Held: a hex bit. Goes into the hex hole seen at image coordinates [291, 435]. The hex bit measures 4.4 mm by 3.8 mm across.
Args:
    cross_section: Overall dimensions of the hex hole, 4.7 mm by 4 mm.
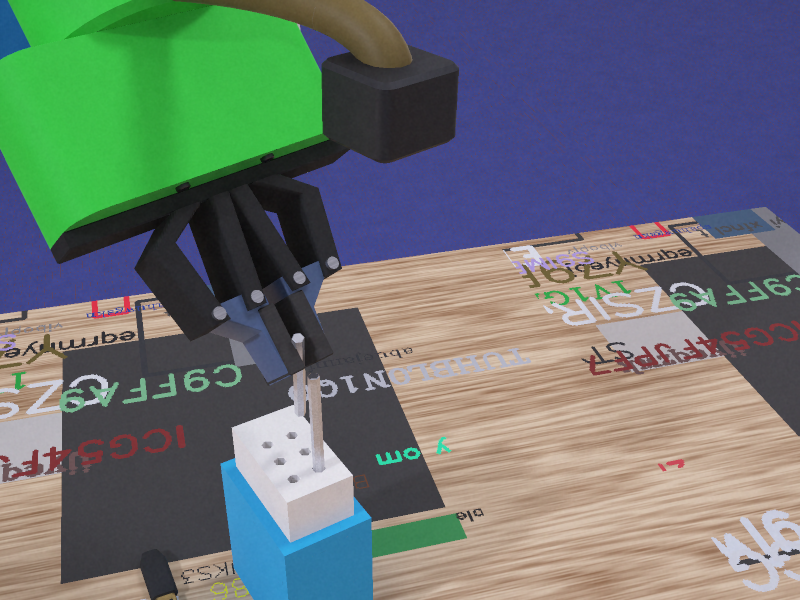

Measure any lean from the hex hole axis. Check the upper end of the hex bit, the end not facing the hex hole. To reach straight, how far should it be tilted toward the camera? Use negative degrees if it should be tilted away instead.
-20°
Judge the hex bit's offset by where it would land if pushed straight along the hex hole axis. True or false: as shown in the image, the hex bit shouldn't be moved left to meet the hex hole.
False
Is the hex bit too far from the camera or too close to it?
Too close to the camera, by 6.6 mm.
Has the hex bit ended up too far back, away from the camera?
No
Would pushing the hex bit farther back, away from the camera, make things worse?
No
